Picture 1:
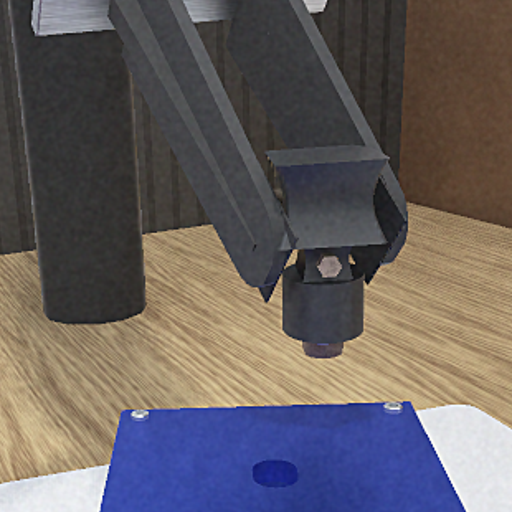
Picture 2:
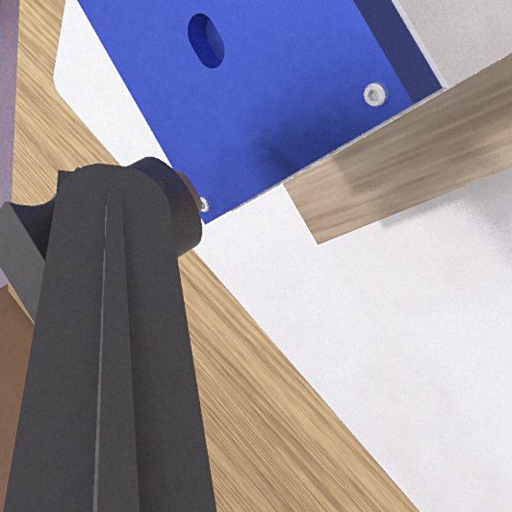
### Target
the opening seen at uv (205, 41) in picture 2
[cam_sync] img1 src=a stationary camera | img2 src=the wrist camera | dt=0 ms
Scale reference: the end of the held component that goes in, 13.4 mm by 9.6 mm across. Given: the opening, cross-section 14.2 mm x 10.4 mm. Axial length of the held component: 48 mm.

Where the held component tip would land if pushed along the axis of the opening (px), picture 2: [235, 167]
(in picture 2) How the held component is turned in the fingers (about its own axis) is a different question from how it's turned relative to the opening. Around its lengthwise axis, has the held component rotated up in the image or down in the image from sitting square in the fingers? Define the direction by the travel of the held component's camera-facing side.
Down
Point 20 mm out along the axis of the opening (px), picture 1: [274, 393]
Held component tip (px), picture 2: [185, 193]
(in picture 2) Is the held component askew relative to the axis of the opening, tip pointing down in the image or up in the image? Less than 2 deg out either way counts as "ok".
ok
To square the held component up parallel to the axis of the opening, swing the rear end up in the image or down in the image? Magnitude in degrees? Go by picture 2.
Up, 2 deg
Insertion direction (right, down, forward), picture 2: [0.77, -0.42, 0.47]
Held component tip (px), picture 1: [322, 350]
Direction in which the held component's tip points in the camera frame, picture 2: [0.75, -0.45, 0.48]
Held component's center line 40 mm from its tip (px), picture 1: [323, 189]
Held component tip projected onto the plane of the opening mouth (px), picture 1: [321, 418]
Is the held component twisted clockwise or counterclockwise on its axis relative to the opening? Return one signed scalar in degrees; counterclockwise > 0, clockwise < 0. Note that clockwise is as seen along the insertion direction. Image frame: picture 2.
2
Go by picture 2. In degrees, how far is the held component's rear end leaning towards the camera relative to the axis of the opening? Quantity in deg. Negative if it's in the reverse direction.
1
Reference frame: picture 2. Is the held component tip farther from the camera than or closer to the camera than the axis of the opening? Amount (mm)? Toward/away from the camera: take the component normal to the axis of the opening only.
Farther, 7.0 mm
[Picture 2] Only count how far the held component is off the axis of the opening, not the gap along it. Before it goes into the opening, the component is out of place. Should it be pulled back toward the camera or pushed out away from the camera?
Pulled back
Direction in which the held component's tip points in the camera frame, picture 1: [0.08, 0.93, 0.36]
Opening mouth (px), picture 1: [275, 473]
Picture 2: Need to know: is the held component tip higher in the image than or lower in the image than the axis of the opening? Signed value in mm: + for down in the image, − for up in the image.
32.9
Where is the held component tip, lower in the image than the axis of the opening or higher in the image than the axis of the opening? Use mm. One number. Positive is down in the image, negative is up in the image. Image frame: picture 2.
32.9
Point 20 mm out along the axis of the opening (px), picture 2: [145, 62]
